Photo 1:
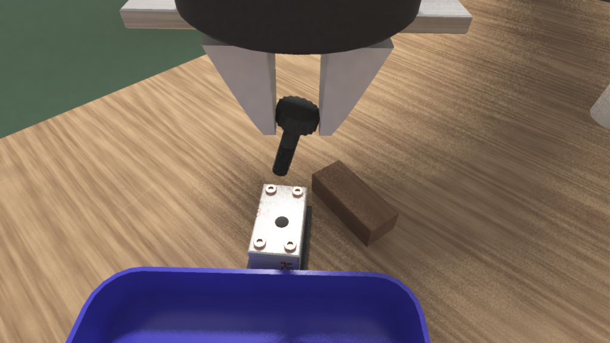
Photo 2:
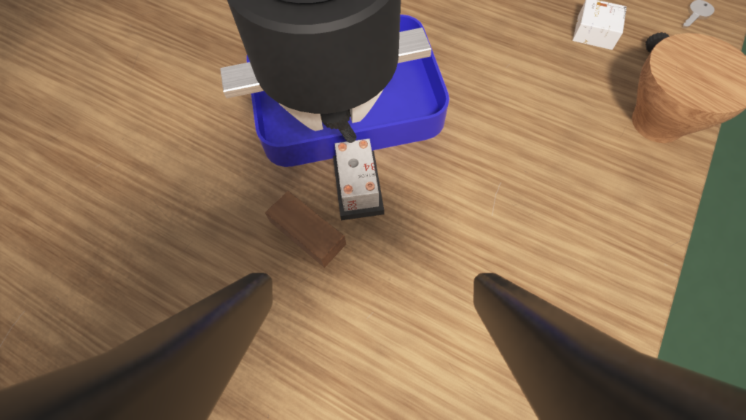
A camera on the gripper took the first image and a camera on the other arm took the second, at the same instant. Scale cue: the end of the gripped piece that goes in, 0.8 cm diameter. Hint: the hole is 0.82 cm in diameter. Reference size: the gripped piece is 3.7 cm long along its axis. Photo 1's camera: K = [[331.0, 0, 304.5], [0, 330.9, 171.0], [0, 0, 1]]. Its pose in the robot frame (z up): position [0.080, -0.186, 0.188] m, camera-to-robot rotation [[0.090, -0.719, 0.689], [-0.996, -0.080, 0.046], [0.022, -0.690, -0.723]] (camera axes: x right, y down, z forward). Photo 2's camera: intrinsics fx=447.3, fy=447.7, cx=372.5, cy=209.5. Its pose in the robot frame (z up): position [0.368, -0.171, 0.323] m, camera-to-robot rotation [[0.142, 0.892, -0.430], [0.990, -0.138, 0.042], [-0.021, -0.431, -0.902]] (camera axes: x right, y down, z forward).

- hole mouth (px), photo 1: (281, 221)
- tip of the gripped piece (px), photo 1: (279, 171)
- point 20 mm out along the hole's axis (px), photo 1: (280, 199)
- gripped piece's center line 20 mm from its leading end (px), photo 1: (289, 139)
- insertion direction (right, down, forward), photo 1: [-0.02, 0.69, 0.72]
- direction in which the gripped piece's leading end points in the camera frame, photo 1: [-0.28, 0.70, 0.66]
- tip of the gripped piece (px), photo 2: (351, 138)
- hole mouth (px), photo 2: (353, 162)
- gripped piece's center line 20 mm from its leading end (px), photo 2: (341, 123)
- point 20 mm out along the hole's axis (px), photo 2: (351, 148)
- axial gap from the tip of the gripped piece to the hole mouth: 38 mm
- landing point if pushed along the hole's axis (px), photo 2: (354, 166)
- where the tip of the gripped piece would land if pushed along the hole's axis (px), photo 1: (281, 216)

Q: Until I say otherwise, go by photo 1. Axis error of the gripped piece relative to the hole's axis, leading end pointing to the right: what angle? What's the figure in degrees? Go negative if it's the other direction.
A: -15.0

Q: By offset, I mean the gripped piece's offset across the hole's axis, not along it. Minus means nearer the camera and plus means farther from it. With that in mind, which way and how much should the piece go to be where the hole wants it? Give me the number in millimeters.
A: -4 mm

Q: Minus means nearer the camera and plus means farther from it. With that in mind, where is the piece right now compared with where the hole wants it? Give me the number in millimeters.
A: +4 mm

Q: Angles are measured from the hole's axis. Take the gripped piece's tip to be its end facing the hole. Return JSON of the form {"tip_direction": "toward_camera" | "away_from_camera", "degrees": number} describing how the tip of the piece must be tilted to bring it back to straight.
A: {"tip_direction": "away_from_camera", "degrees": 2.0}

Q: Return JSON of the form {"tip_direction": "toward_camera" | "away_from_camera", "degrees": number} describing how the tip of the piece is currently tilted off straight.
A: {"tip_direction": "toward_camera", "degrees": 2.0}

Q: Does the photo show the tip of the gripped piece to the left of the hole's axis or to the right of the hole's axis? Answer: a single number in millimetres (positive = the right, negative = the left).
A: 0

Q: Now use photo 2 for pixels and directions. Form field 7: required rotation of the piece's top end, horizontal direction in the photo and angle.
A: Right, 14.3°

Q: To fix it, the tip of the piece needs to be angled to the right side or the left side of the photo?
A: It needs to be angled to the left side.
